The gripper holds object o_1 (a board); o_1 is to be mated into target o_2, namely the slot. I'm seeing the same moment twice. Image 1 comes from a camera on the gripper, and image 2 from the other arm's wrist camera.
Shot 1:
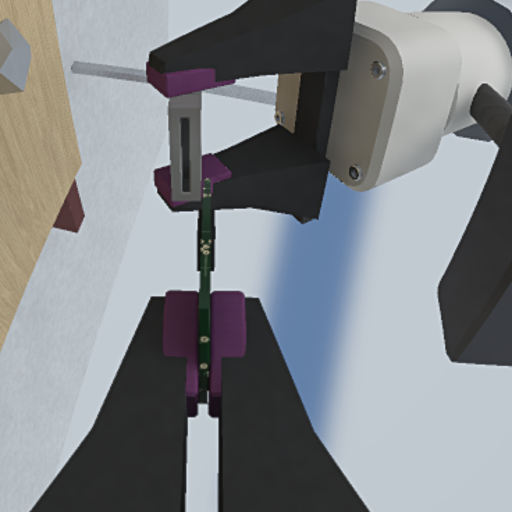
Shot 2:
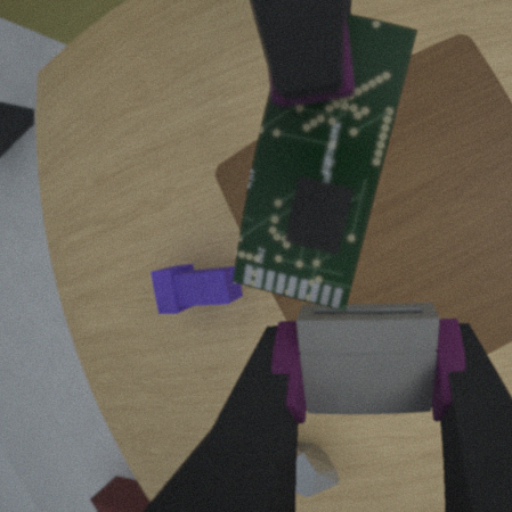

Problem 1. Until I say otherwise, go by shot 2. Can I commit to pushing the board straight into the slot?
No. Swing the board's tail end 14.9 deg to the left, pivoting on its tip. Shift the board 14.4 mm to the right and 3.5 mm away from the viewer. Then push it straight in.
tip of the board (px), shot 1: (206, 217)
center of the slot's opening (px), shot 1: (185, 157)
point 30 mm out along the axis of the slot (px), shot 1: (178, 247)
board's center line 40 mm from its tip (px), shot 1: (204, 322)
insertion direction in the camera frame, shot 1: [0.02, -0.62, 0.78]
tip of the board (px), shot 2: (288, 295)
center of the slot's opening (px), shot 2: (367, 311)
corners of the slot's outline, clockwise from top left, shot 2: (314, 309), (421, 308), (422, 312), (312, 314)
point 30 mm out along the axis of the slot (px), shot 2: (365, 151)
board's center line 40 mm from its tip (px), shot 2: (341, 65)
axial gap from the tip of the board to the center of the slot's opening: 5.6 mm
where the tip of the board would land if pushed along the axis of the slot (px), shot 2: (291, 323)
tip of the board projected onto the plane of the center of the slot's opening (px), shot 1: (206, 203)
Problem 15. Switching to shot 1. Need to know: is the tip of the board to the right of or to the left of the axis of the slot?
right
